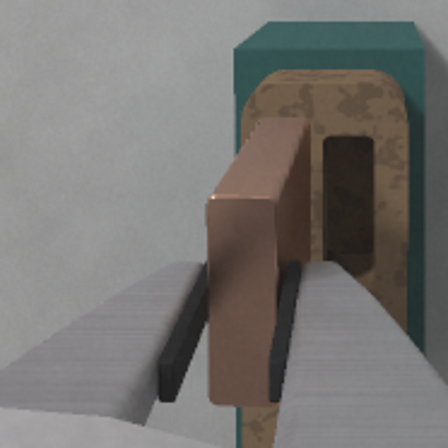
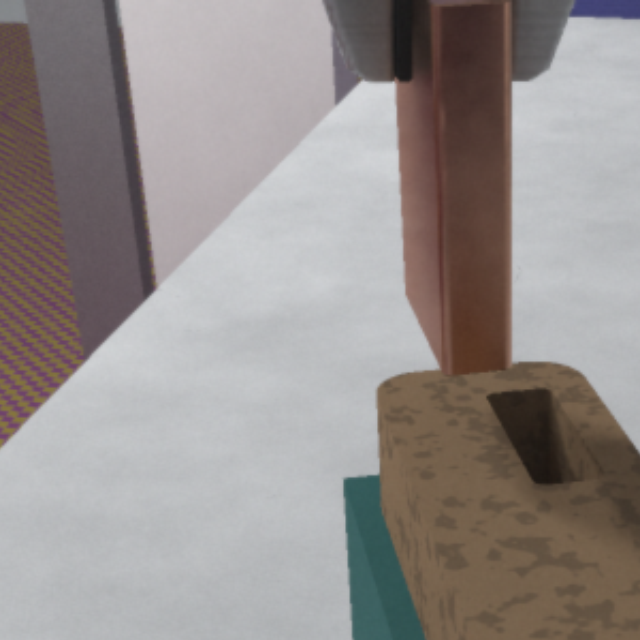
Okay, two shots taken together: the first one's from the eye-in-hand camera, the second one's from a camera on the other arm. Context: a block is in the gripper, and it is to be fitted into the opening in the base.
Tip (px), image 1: (284, 195)
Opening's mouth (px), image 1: (348, 210)
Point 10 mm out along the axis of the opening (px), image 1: (346, 226)
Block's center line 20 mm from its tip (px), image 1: (269, 234)
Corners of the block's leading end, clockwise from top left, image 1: (258, 116), (310, 117), (310, 272), (259, 271)
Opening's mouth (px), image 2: (542, 433)
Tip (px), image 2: (455, 328)
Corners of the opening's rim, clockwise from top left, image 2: (484, 393), (549, 387), (608, 478), (535, 486)
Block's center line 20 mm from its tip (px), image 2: (452, 187)
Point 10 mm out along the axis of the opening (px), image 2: (544, 368)
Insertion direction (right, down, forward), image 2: [-0.01, 0.84, 0.54]
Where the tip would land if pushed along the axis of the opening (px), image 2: (456, 420)
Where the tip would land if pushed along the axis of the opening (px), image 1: (291, 175)

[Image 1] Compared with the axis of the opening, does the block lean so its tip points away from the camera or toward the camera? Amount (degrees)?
2° toward

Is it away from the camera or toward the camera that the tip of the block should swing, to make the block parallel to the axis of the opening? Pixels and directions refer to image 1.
Away

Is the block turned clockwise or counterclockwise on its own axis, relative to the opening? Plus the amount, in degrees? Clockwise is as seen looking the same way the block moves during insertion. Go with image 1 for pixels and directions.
0°

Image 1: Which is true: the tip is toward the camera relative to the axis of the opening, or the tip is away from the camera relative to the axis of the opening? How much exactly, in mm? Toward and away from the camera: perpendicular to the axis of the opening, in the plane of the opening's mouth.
4.4 mm toward

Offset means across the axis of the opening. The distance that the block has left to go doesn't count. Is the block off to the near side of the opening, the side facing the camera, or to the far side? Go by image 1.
near

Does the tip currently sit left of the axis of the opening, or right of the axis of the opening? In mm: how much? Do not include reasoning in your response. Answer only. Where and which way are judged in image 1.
12.4 mm left

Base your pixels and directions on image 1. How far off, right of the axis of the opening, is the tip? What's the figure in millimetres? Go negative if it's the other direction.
-12.4

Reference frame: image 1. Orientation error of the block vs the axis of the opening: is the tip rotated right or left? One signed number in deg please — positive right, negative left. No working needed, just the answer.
1

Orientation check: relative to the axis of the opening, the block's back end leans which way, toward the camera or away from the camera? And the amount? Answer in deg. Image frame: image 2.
2° toward

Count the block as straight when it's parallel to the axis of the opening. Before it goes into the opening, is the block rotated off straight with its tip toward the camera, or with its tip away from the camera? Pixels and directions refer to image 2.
It's rotated with its tip away from the camera.

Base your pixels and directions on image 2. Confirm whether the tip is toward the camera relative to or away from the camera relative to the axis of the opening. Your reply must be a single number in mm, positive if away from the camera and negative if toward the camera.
4.1

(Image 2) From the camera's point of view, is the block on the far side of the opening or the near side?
The far side
